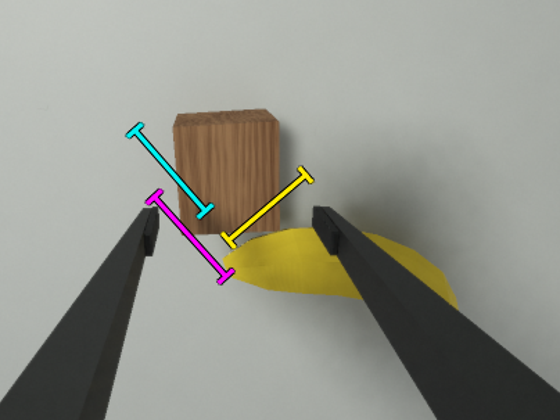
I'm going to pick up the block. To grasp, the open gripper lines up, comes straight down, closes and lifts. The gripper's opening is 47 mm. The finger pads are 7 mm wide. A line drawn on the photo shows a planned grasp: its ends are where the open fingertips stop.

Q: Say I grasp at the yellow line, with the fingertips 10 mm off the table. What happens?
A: It slips out as the fingers close.
